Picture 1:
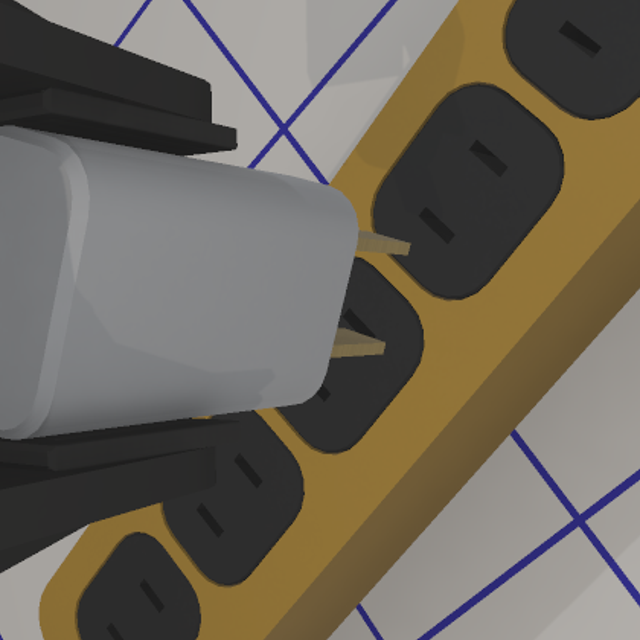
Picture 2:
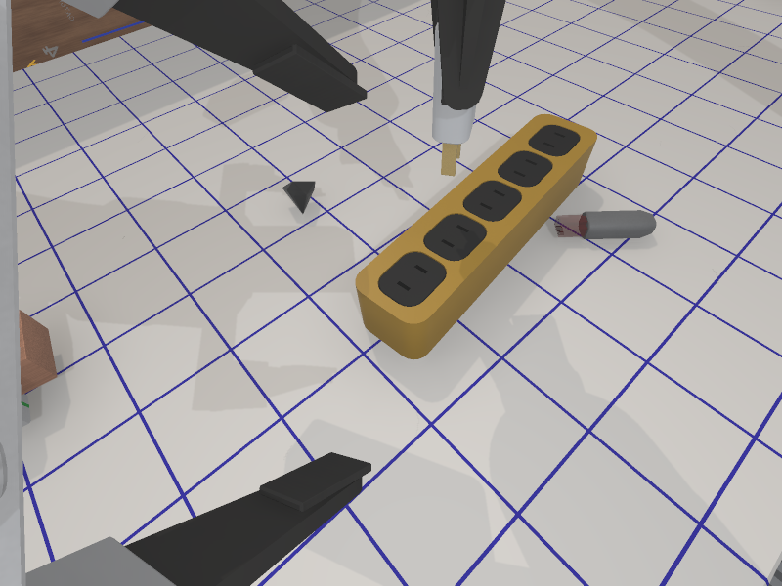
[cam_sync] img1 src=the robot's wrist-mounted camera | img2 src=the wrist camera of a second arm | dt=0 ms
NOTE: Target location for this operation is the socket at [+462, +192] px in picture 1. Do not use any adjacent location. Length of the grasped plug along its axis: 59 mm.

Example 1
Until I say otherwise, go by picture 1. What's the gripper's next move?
Turn the grasped plug 26 deg clockwise, as seen from its tail end. Move the grasped plug 15 mm toward the top of the picture and 5 mm away from the viewer. Then push it straight in.

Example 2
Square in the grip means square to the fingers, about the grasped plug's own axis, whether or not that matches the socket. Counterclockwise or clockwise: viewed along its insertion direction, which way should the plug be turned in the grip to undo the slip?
It should be turned counterclockwise in the grip.
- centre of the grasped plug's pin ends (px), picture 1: [377, 292]
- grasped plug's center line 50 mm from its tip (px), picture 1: [83, 284]
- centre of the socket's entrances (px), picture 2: [455, 235]
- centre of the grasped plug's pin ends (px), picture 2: [450, 166]
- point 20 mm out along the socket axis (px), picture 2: [458, 204]
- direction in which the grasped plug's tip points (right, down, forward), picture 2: [0.04, 0.57, 0.82]
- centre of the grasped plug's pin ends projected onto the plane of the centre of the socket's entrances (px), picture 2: [446, 214]
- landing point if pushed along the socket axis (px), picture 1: [478, 295]
